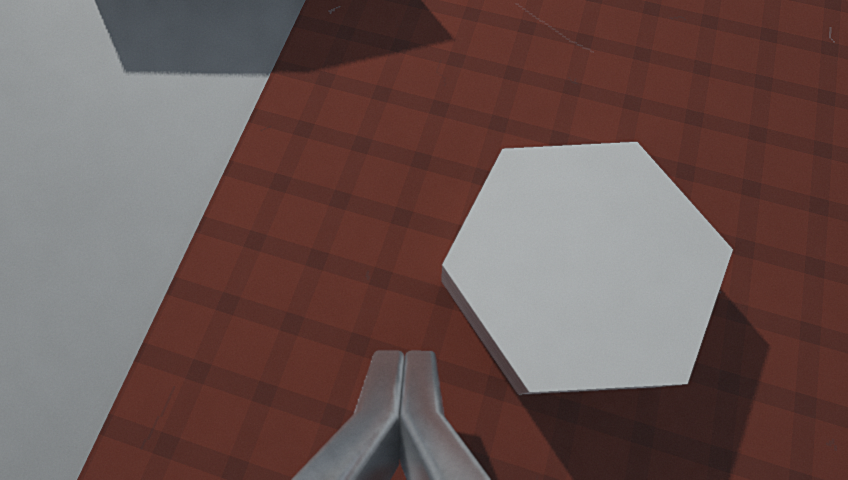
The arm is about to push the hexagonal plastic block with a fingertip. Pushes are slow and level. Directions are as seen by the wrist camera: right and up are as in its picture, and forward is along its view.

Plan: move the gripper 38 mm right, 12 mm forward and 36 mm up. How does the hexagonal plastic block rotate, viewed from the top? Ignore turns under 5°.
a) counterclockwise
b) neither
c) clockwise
c

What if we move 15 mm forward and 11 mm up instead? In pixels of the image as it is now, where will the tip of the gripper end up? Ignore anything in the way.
(406, 330)

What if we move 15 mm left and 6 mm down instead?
(354, 399)
